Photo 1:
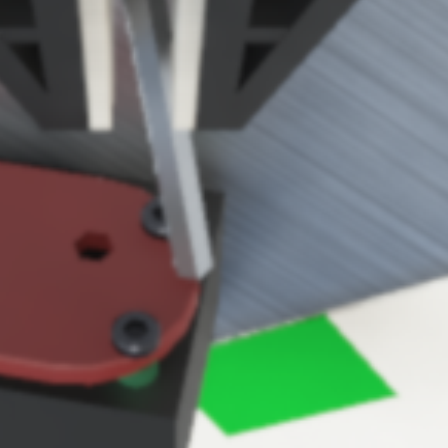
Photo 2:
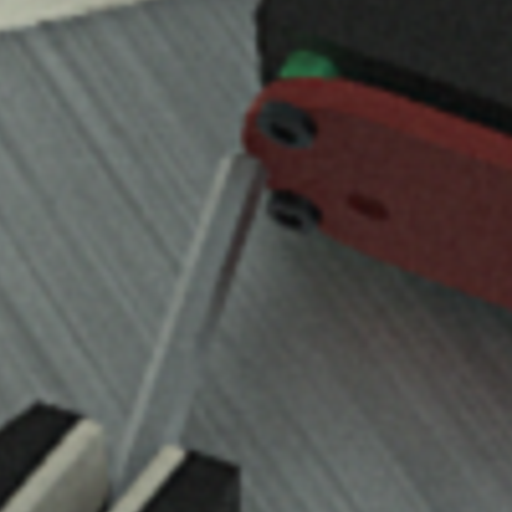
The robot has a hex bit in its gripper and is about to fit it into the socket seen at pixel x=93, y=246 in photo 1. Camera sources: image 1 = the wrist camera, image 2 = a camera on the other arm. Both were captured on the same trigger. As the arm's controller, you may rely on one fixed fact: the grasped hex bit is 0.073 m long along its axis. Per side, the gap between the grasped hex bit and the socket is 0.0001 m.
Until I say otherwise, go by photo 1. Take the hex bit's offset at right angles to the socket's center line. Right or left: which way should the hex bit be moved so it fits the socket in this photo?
left
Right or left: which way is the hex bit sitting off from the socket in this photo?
right
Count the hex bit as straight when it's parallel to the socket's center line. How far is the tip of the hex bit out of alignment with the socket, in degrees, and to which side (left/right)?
8 degrees, right
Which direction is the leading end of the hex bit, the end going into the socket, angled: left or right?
right
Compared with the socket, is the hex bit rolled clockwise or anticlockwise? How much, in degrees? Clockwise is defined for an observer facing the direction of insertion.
5° clockwise
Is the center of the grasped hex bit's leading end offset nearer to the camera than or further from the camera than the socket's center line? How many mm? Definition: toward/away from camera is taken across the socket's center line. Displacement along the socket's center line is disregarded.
3 mm nearer
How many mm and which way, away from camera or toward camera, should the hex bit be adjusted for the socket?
3 mm away from the camera.
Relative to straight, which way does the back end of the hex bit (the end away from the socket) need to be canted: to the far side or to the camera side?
Far side
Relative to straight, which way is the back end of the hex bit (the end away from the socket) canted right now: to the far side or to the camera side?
Camera side
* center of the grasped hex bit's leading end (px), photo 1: x=193, y=265
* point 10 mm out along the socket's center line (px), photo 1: x=92, y=188
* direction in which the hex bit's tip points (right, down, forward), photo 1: [0.13, 0.68, 0.72]
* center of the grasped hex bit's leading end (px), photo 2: x=246, y=164
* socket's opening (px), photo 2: x=367, y=207
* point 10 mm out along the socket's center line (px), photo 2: x=324, y=299
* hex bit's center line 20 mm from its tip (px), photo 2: x=180, y=352
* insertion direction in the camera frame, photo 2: [0.36, -0.79, 0.50]
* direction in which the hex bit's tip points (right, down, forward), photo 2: [0.23, -0.80, 0.56]
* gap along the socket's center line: 1 mm
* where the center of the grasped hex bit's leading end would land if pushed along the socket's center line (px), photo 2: x=249, y=157
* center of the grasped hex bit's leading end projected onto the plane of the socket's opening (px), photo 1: x=193, y=269
